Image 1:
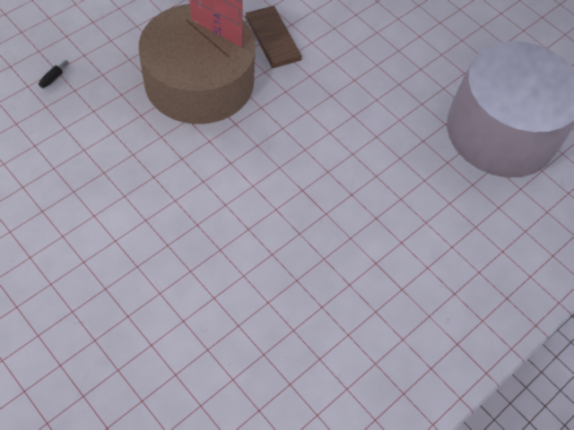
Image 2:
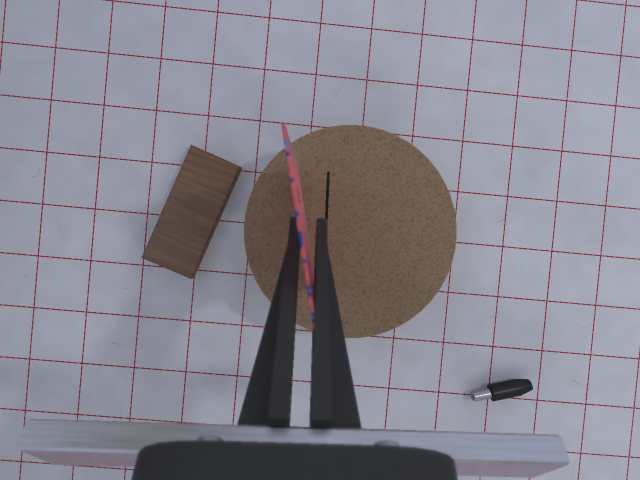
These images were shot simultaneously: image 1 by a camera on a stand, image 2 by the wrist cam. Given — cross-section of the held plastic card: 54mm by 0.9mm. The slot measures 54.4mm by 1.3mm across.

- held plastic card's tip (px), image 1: [216, 33]
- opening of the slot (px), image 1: [207, 38]
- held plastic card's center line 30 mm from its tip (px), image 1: [215, 6]
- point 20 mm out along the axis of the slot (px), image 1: [206, 21]
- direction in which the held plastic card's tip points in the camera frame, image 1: [-0.05, 0.52, 0.85]
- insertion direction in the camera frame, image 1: [-0.06, 0.50, 0.87]
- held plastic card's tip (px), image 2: [306, 227]
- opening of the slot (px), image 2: [325, 231]
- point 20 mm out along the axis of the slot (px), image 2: [327, 231]
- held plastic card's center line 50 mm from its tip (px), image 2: [303, 230]
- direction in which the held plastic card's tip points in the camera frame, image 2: [-0.02, -0.05, 1.00]
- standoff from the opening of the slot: 1.0 mm
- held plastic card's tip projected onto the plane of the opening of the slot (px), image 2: [306, 227]
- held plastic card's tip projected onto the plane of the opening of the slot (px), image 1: [216, 34]
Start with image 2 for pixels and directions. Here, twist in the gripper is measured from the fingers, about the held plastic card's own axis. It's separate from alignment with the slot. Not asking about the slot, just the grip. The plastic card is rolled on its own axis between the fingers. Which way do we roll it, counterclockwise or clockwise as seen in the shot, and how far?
Clockwise, 11°
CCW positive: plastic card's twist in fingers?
+11°
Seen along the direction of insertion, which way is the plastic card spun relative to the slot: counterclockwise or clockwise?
It's spun counterclockwise.
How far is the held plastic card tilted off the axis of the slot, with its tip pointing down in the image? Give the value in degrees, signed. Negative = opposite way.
-2
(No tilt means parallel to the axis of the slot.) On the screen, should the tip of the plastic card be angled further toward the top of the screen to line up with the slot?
No
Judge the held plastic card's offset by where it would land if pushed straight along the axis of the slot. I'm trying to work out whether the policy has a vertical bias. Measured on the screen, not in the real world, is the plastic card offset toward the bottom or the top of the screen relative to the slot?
Top
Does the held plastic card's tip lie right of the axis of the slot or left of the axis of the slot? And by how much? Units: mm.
left, 8.9 mm
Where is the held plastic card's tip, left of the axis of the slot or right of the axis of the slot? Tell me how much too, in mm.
left, 8.9 mm
